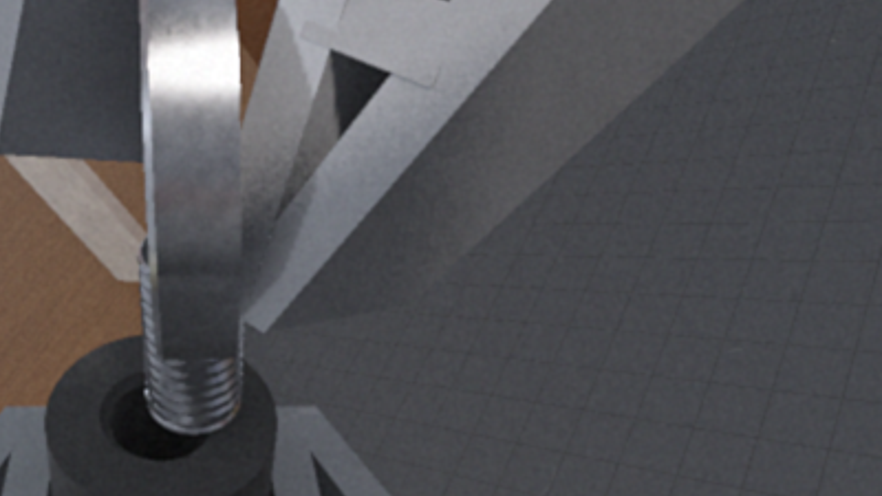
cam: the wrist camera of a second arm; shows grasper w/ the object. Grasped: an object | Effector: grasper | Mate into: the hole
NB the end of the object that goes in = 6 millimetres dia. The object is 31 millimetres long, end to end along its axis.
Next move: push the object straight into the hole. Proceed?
No. Swing the object's rear end 2° right, pivoting on its tip. Shift the object 2.1 mm left and 0.9 mm closer to the camera. Then slide it straight in.
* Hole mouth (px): [160, 413]
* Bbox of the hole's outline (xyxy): [109, 375, 212, 454]
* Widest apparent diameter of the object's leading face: 93 px
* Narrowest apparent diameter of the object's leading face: 69 px
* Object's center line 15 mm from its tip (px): [189, 204]
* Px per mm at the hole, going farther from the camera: 12.4
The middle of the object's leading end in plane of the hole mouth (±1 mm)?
Yes
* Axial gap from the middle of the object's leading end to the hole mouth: 0.3 mm
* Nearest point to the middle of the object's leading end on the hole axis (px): [160, 410]
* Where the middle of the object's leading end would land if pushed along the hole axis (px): [194, 402]
